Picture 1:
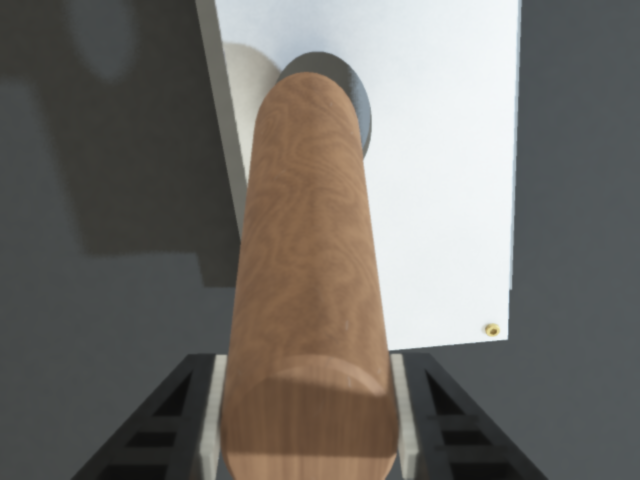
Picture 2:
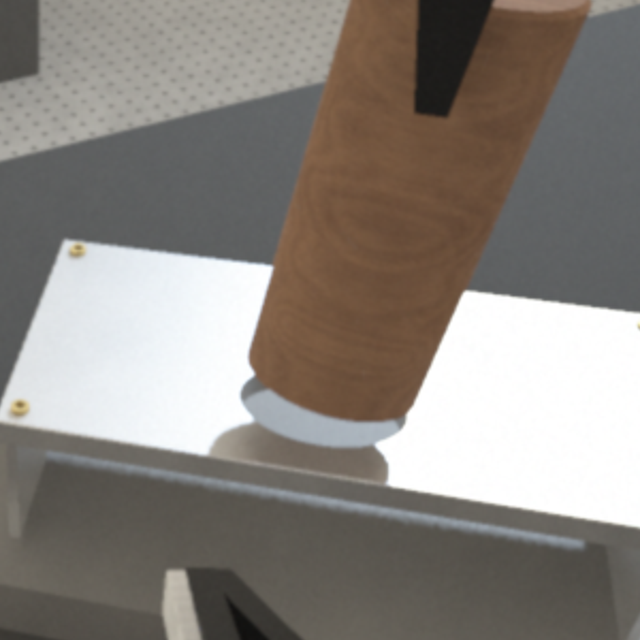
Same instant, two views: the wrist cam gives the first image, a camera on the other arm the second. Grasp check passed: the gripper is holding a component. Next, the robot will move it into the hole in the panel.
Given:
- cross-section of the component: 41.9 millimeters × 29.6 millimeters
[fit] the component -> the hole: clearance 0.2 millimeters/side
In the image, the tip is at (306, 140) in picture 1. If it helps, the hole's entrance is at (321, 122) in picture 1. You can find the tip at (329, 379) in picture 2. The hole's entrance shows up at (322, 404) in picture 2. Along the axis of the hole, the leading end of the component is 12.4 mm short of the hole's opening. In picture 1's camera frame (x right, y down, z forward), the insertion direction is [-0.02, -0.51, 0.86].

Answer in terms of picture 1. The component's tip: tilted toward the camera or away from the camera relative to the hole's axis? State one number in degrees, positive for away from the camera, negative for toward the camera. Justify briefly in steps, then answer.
If it were straight, the component would be seen about 23° from end-on
It's seen about 29° from end-on
Its tail end leans 29 - 23 = 6° away from the camera, so its tip points toward the camera
Answer: -6

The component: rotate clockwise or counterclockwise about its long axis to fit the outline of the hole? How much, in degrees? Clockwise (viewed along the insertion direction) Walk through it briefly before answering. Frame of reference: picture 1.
Across its tip, its midline runs from (258, 140) to (354, 140)
Matched to the hole, that would run from (258, 145) to (354, 135)
So it's rolled about 6° clockwise
Answer: counterclockwise, 6°

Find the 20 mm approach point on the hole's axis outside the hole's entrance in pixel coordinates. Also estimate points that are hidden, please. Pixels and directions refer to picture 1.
(322, 149)

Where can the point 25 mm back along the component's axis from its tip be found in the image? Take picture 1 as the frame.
(307, 189)

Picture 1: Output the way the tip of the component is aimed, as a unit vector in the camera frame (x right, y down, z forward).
[-0.02, -0.60, 0.80]

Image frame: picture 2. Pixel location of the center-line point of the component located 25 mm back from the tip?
(357, 301)

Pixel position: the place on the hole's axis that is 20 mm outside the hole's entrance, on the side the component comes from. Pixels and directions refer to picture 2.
(335, 344)

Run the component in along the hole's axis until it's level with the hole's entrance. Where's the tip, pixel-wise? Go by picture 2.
(321, 415)

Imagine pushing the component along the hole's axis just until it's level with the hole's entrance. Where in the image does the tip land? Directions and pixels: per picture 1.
(306, 124)
